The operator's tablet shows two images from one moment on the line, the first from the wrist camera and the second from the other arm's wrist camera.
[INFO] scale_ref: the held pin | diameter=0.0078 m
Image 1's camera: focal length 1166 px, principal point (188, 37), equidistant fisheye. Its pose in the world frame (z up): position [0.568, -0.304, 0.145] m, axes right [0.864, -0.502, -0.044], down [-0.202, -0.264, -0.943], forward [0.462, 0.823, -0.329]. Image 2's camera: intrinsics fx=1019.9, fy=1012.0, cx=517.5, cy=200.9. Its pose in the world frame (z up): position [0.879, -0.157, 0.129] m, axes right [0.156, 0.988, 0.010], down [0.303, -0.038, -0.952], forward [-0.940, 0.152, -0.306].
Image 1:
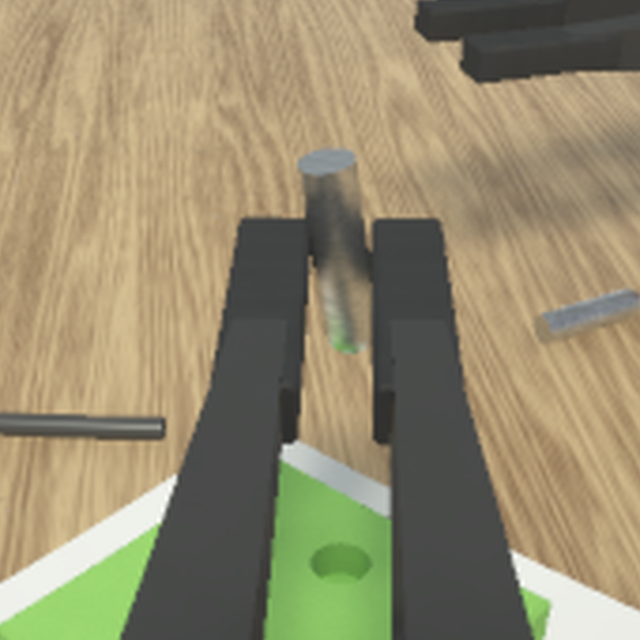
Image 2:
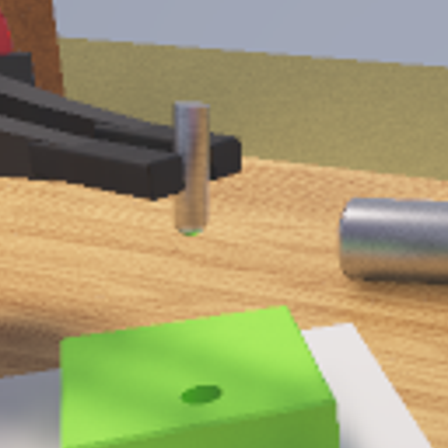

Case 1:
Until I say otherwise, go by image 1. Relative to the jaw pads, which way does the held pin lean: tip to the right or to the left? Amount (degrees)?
8° right
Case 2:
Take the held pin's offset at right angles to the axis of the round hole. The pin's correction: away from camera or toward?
Toward the camera.
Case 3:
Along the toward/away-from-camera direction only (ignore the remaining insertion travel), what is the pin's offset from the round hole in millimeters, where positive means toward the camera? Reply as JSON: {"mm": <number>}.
{"mm": -1.9}
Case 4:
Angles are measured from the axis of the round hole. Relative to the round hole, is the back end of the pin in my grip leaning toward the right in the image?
No
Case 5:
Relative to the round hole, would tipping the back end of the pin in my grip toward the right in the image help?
Yes
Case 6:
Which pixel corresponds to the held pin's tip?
(353, 348)
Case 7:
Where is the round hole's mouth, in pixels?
(340, 563)
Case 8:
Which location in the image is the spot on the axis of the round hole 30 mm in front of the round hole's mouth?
(346, 420)
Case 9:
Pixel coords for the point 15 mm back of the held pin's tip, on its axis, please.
(340, 259)
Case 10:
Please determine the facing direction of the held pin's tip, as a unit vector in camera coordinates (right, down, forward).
[0.18, 0.93, 0.31]
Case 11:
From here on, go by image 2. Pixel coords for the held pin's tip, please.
(190, 235)
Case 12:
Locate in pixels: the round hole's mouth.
(201, 394)
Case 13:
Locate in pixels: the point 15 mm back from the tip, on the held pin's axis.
(191, 170)
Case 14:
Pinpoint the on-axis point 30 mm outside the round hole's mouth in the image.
(190, 279)
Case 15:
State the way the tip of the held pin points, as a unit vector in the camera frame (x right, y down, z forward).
[-0.07, 0.98, 0.19]
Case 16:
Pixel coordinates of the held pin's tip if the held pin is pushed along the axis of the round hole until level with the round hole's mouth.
(205, 397)
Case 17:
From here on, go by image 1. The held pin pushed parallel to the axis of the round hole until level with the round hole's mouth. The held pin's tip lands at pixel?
(345, 555)
